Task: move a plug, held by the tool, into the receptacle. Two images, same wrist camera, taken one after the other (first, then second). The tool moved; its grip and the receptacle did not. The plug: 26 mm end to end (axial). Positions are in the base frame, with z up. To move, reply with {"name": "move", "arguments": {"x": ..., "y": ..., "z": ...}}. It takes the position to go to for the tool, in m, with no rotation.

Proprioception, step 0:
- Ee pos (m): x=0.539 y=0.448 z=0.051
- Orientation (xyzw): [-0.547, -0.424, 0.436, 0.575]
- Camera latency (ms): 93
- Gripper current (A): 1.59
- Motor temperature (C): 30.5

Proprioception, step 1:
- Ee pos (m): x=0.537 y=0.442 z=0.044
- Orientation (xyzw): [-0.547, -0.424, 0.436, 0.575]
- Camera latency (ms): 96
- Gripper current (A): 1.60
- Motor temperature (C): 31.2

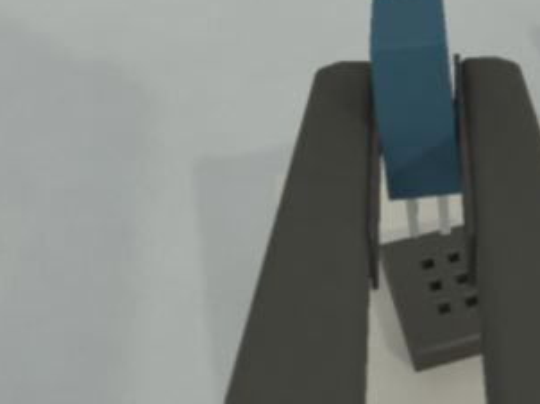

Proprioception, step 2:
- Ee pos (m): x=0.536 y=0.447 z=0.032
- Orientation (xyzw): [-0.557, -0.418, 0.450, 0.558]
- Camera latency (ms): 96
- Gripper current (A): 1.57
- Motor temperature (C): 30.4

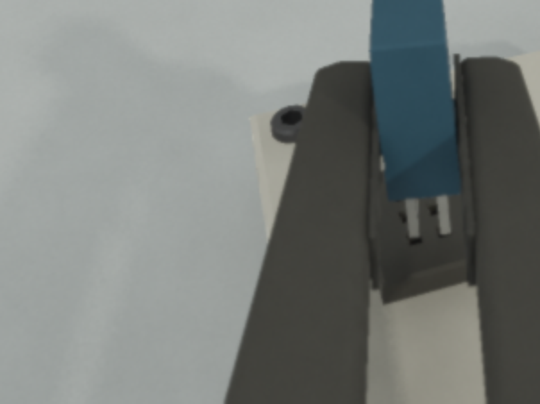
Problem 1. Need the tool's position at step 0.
x=0.539 y=0.448 z=0.051

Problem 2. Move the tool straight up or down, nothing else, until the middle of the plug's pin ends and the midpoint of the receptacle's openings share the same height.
{"name": "move", "arguments": {"x": 0.536, "y": 0.447, "z": 0.028}}

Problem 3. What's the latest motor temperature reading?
30.4 C
